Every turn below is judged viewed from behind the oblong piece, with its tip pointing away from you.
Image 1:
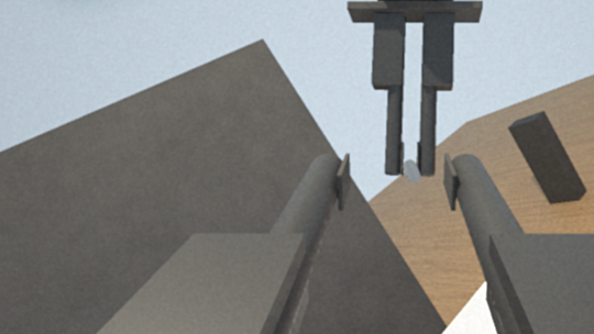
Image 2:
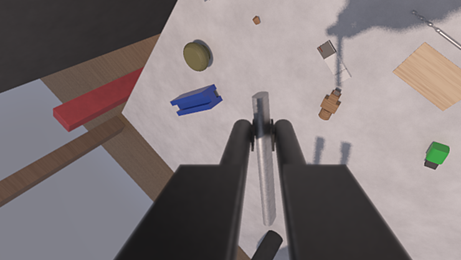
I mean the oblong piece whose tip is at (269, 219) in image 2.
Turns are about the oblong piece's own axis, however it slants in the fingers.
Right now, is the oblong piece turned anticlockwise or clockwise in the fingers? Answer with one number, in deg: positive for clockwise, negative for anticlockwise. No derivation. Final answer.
23

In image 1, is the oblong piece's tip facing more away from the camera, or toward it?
toward
